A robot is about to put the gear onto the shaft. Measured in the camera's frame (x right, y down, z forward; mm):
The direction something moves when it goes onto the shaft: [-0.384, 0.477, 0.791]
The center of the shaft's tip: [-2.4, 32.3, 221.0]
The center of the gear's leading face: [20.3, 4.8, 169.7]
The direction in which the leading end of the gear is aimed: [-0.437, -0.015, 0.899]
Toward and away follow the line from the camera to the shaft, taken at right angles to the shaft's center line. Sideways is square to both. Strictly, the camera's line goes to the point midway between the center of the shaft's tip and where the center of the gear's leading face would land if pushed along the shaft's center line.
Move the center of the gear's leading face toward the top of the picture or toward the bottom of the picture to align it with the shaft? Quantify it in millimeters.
0.9 mm up

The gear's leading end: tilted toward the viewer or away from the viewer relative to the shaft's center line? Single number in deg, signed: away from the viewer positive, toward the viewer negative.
17.9

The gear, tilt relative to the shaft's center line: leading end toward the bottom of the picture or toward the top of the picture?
Up

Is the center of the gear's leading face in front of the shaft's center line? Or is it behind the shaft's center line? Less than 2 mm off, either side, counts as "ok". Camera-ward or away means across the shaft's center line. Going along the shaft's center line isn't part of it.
In front
